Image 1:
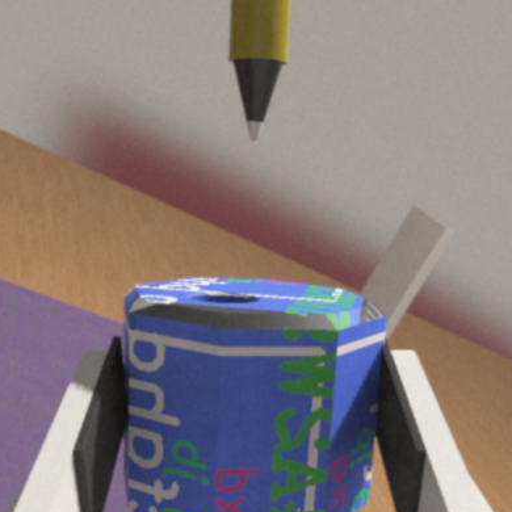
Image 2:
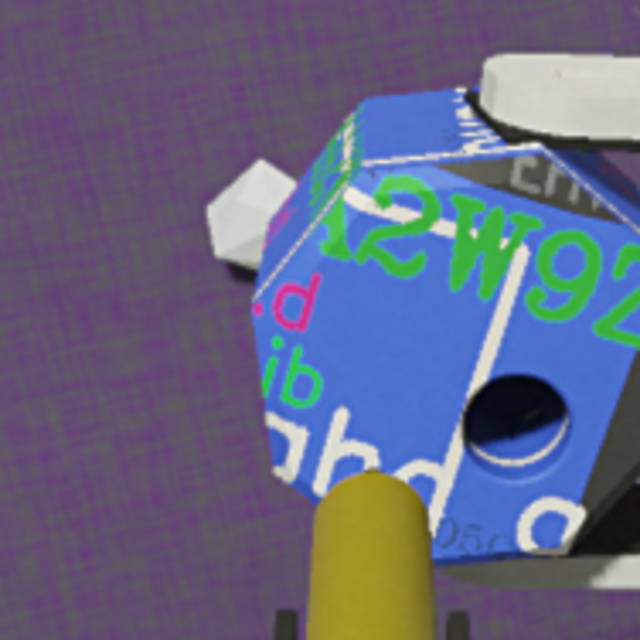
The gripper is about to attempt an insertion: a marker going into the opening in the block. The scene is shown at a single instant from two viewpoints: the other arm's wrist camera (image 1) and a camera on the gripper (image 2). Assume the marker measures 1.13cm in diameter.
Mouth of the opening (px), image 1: (223, 297)
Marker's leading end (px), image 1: (254, 141)
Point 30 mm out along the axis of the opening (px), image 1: (229, 127)
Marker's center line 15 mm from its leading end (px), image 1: (257, 60)
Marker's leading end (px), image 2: (372, 470)
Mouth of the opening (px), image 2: (516, 429)
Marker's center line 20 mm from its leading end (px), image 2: (372, 549)
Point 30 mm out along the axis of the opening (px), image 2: (534, 531)
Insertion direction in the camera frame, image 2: [-0.01, -0.51, 0.86]
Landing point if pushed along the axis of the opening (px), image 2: (372, 378)
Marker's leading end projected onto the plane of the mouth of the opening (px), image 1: (247, 286)

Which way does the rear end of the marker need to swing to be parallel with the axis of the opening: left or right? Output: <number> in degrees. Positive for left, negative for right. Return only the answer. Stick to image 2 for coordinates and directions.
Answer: 0

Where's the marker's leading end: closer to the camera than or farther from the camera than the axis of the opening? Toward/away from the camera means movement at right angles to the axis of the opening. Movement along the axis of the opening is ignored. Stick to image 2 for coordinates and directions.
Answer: Closer

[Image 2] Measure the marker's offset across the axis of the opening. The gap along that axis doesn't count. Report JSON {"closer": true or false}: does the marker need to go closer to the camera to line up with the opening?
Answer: {"closer": false}

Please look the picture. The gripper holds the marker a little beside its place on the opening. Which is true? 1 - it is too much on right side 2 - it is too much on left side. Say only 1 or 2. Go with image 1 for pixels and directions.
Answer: 1

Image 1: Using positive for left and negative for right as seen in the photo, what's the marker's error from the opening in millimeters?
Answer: -4.6 mm
